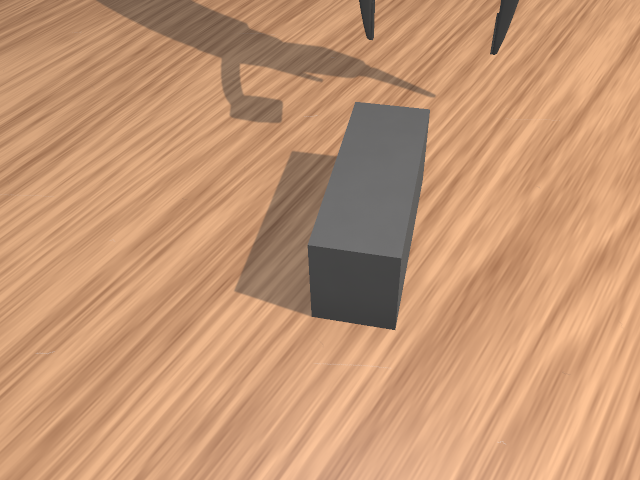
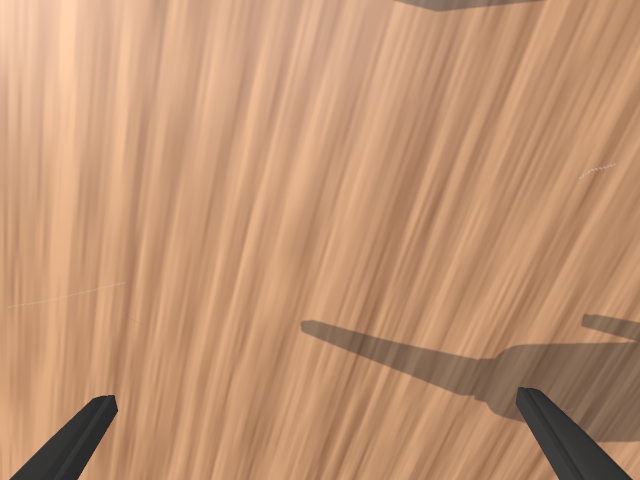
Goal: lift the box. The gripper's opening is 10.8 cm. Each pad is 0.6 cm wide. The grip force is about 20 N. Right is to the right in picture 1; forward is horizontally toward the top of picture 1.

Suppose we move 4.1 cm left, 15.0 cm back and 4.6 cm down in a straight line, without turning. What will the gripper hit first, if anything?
Nothing
